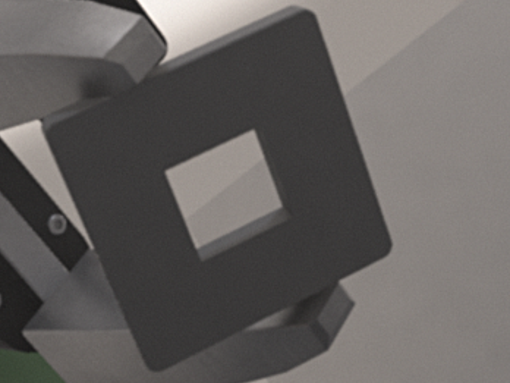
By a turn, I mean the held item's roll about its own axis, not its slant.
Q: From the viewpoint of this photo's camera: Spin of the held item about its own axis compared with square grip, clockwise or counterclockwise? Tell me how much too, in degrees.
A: 14.7° clockwise

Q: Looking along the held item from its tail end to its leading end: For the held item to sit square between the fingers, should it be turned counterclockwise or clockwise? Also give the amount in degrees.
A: 14.7° clockwise

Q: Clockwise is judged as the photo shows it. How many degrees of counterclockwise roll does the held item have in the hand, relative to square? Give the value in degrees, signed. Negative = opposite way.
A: -14.7

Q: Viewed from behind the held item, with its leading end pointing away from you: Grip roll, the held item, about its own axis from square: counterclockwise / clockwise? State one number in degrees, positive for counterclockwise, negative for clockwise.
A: 14.7
